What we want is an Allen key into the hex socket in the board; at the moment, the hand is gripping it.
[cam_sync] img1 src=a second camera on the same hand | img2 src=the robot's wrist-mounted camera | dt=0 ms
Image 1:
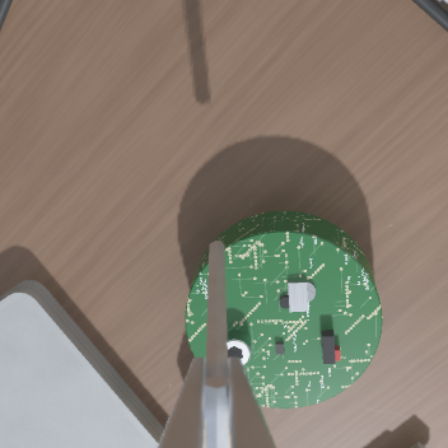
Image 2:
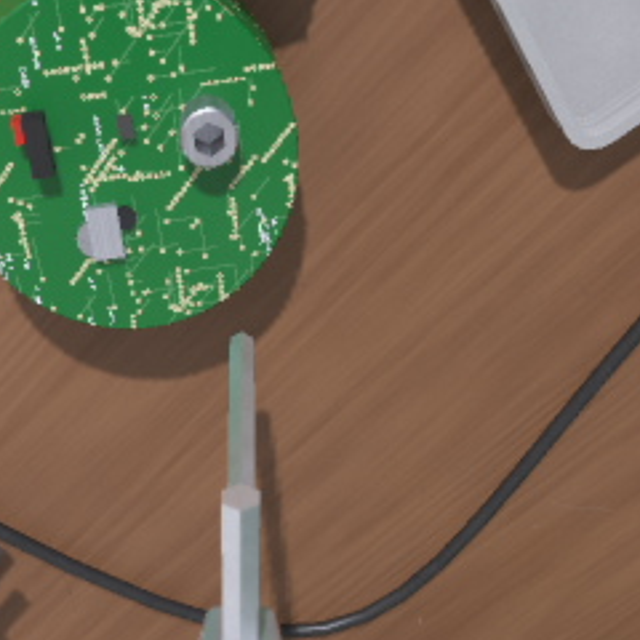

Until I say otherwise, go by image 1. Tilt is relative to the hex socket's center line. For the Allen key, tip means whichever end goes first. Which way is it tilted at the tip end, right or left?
left

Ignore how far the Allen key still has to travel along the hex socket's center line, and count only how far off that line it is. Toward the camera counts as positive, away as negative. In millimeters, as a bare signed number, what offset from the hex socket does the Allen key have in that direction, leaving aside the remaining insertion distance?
35.3

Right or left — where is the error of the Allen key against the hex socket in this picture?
Left

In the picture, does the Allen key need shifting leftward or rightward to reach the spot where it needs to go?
It needs shifting rightward.

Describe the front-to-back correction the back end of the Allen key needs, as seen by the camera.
Leaning away from the camera
